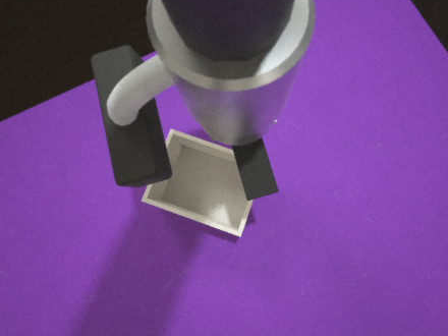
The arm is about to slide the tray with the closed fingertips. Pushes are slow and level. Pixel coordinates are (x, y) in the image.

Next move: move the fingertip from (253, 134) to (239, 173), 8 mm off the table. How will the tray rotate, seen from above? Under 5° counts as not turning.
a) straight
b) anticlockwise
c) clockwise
c

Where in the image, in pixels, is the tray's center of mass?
(208, 183)

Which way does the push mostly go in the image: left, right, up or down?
down
